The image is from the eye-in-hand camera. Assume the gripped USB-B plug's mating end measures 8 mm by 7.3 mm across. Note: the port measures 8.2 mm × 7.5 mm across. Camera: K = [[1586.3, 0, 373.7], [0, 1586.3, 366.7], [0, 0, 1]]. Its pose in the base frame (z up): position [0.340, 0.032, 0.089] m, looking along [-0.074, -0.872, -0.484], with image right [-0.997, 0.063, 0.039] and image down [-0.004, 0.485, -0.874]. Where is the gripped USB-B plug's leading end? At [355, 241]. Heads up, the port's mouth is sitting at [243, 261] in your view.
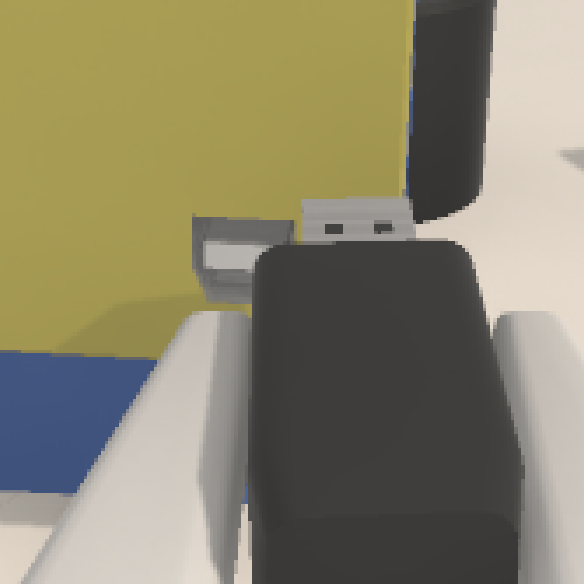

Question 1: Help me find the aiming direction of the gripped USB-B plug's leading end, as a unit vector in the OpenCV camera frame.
[-0.06, -0.49, 0.87]

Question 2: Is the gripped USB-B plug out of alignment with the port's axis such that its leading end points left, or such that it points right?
Left

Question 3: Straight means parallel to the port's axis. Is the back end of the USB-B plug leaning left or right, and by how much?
Right, 6°

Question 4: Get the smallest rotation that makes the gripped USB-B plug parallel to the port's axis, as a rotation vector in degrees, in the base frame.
[0, 0, -6]

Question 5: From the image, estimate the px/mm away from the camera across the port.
11.3

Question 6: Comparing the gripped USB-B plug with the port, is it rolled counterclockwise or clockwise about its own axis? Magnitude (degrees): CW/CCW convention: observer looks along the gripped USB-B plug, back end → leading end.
Counterclockwise, 2 deg

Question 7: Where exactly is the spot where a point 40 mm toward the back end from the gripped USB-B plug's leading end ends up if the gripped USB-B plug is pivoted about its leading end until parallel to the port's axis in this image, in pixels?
[316, 551]

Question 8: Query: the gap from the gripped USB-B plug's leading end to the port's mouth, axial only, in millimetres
5.1 mm

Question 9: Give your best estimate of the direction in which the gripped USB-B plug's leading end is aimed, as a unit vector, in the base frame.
[-0.01, -1.00, 0.00]

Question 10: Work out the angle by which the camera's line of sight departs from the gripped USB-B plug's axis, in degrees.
25 deg

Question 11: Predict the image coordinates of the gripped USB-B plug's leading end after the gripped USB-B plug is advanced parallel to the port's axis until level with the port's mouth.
[358, 214]

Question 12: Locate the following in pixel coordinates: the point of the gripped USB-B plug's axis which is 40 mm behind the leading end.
[389, 556]

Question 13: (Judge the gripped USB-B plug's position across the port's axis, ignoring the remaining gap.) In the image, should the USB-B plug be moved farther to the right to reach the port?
No

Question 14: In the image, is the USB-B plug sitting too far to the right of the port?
Yes

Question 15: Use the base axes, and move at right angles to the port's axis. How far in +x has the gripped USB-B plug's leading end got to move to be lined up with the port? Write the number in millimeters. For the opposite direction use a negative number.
9.0

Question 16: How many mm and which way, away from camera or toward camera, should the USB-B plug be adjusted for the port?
6.0 mm away from the camera.

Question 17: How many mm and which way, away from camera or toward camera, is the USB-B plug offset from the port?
6.0 mm toward the camera.
